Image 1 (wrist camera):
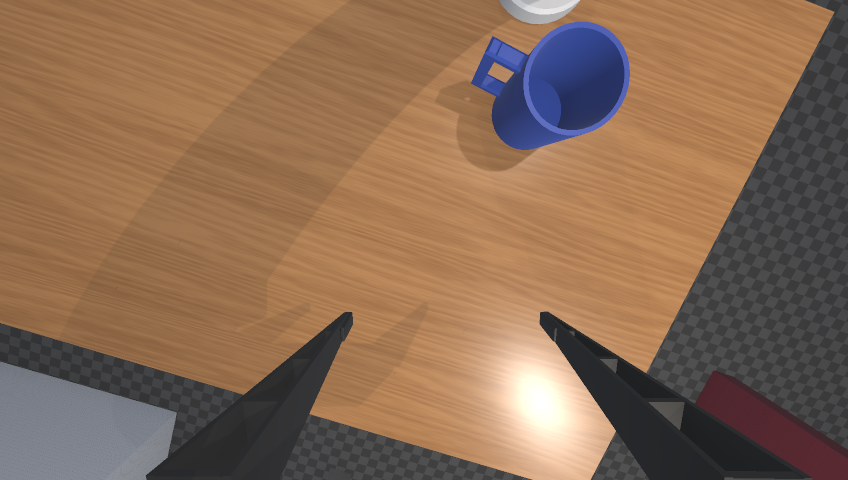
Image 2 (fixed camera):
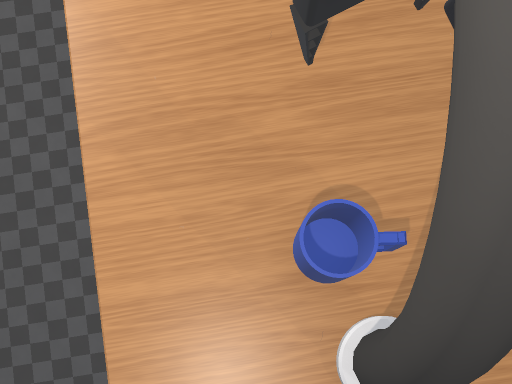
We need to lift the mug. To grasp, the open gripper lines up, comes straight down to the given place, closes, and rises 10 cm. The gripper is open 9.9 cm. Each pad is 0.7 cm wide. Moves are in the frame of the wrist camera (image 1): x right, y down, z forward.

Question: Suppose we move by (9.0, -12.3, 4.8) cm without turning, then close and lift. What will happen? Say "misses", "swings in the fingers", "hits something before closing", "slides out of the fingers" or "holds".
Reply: slides out of the fingers
